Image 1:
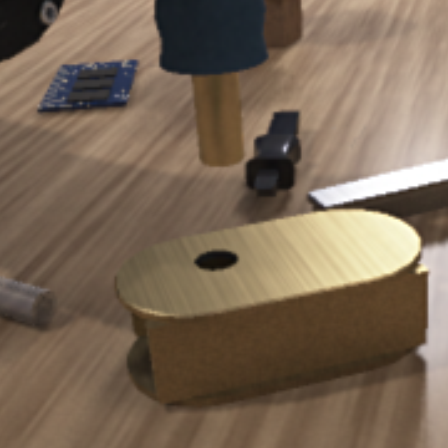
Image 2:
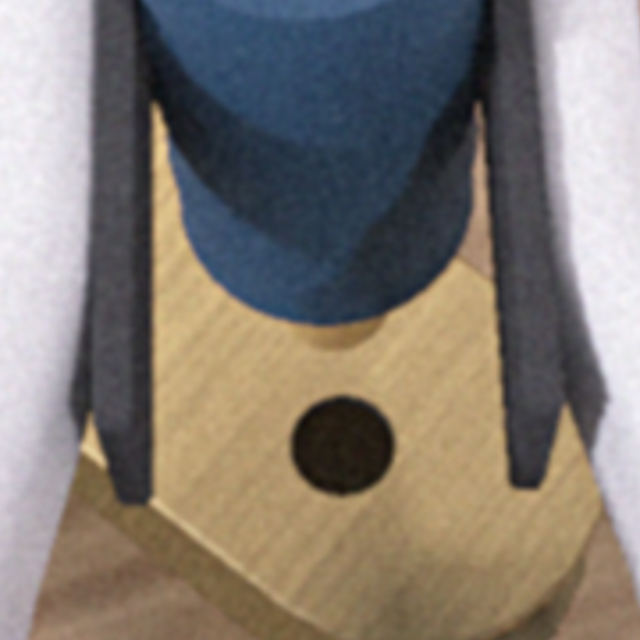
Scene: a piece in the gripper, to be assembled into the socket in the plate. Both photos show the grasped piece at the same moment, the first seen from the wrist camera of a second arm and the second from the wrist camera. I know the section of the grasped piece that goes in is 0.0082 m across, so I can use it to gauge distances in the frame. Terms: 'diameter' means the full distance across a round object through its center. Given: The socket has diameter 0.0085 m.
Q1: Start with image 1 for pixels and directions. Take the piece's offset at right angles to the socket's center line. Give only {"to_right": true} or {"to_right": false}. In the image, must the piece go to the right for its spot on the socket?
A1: {"to_right": false}
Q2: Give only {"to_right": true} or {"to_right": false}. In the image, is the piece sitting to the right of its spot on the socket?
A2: {"to_right": true}
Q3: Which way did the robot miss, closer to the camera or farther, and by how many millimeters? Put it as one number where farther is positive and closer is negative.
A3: -2 mm
